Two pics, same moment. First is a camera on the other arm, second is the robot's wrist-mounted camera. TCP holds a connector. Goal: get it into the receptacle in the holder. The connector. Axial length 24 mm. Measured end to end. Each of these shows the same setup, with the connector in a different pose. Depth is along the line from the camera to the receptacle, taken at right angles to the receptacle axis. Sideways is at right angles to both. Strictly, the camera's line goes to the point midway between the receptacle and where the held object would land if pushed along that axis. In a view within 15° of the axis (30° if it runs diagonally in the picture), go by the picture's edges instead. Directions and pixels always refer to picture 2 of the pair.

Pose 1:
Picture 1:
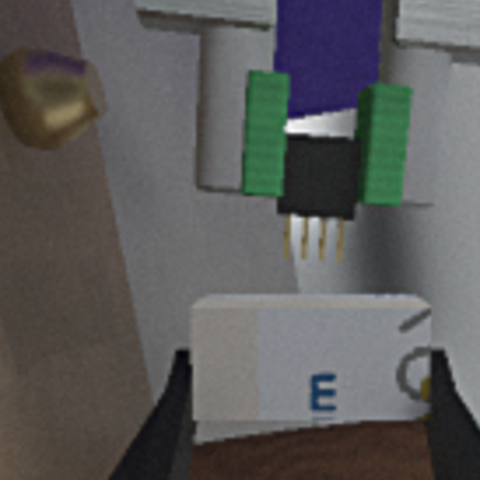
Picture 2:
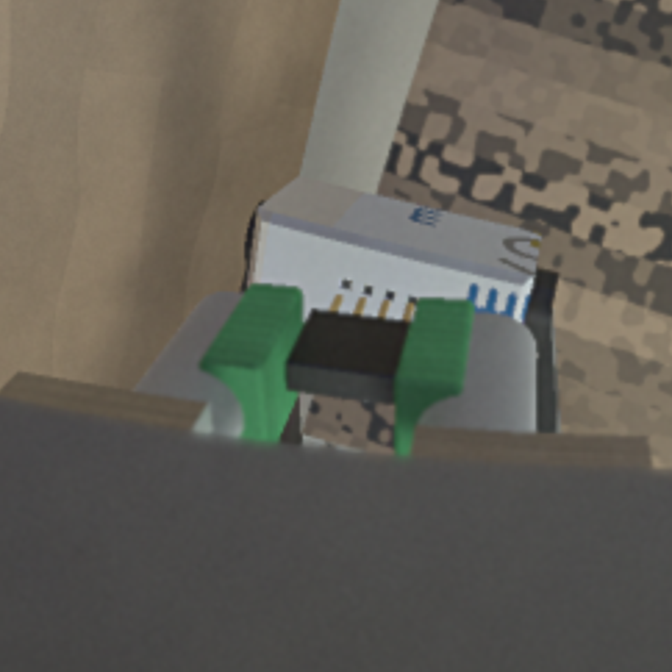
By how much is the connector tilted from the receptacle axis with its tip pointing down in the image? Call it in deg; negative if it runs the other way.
-4.6

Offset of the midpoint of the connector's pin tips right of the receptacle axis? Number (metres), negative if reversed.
0.001

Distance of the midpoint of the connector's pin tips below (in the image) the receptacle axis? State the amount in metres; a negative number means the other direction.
-0.001

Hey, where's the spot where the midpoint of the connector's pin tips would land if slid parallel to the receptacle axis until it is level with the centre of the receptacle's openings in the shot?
(384, 285)

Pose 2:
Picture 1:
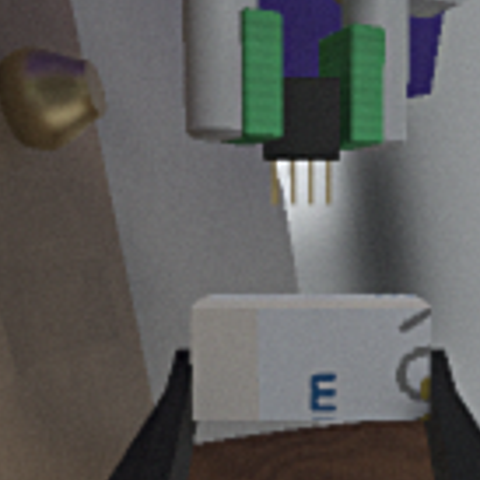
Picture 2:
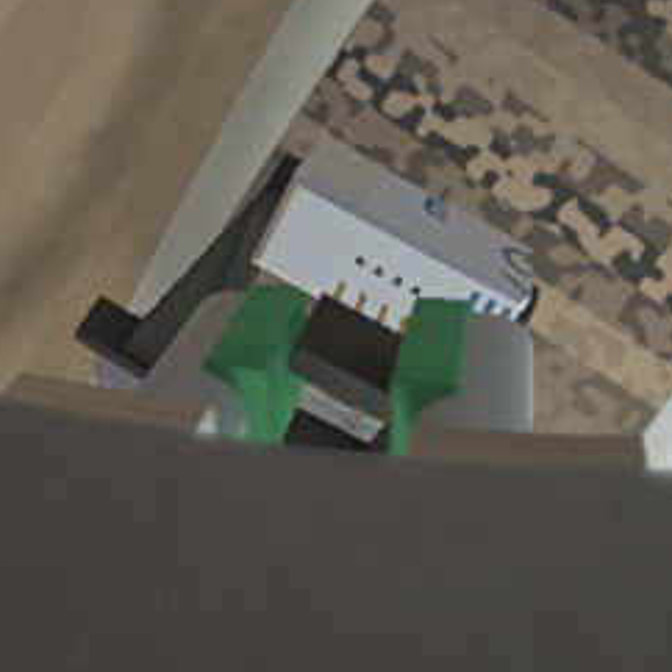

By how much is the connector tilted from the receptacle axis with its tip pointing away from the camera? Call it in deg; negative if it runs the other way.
0.0

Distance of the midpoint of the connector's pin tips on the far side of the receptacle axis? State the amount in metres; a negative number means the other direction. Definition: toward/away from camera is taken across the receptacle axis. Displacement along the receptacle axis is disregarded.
-0.004

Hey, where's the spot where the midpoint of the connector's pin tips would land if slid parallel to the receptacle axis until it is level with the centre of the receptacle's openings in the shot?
(391, 253)
